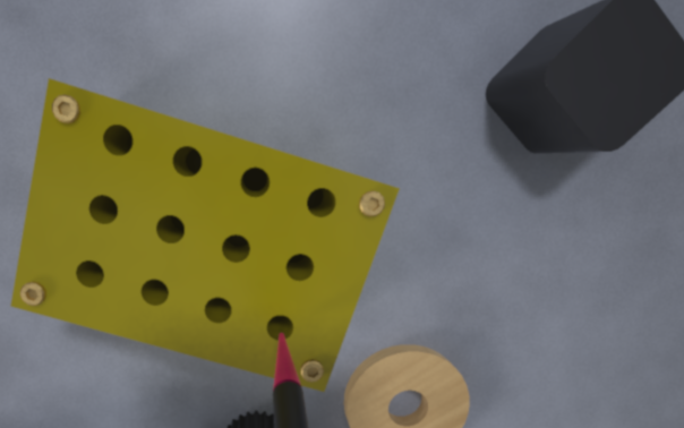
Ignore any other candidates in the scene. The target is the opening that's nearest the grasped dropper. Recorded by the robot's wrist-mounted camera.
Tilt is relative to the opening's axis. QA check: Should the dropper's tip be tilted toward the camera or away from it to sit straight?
The tip should be tilted 11° away from the camera.
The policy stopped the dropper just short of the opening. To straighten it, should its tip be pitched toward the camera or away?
Its tip should be pitched away from the camera.
